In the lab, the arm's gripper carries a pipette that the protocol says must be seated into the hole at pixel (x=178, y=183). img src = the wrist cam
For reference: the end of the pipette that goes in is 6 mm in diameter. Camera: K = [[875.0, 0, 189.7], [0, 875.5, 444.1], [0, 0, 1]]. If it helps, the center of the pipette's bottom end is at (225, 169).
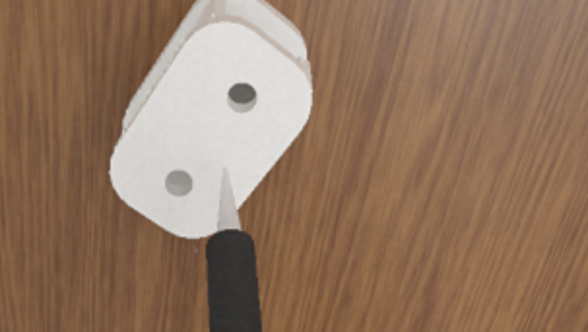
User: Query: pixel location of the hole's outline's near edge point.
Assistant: (180, 169)
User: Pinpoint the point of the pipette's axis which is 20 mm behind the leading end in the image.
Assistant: (229, 230)
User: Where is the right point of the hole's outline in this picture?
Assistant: (193, 185)
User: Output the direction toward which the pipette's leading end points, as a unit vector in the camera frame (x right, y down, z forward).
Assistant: [-0.02, -0.82, 0.57]
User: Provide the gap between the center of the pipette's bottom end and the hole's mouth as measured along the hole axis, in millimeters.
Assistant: 7
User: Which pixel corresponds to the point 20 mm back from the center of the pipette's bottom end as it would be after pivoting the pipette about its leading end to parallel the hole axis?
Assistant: (221, 210)
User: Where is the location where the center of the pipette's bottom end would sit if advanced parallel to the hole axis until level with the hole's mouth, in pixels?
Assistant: (226, 157)
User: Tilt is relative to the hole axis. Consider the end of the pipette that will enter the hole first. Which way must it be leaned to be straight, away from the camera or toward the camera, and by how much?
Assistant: Away from the camera, 13°
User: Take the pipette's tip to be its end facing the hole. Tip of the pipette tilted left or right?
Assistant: Left
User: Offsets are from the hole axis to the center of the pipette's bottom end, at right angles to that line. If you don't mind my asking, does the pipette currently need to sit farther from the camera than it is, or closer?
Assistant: farther
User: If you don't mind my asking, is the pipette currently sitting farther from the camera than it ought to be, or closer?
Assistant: closer
